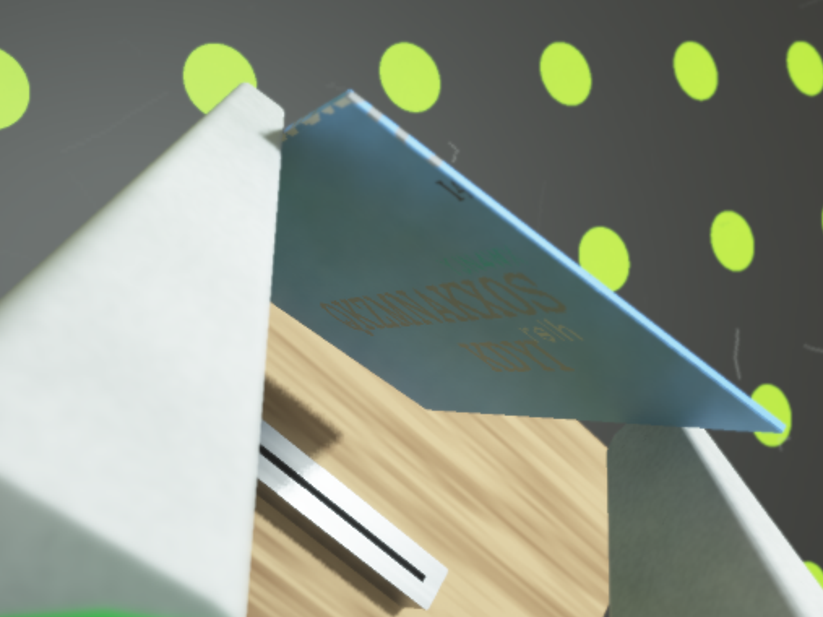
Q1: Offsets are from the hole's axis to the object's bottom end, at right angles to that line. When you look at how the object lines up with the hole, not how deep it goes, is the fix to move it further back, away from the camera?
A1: Yes
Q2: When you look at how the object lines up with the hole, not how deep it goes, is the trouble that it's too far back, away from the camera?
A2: No
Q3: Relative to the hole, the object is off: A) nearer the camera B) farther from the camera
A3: A
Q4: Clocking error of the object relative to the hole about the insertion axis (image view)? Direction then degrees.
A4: CCW 5 deg
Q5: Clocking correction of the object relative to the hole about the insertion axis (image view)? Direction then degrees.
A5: CW 5 deg
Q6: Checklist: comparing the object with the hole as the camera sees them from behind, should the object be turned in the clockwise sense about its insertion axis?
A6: Yes
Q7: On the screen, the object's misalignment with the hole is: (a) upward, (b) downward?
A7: (a) upward
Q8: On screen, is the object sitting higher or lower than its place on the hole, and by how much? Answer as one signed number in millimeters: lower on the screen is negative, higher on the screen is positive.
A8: +26.5 mm
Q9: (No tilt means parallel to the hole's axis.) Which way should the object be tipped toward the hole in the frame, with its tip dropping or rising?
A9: dropping
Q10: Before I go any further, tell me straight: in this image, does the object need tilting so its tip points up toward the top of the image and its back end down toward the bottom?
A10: No
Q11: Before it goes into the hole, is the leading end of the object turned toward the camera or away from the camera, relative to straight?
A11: away
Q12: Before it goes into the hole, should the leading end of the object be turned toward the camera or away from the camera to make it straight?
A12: toward
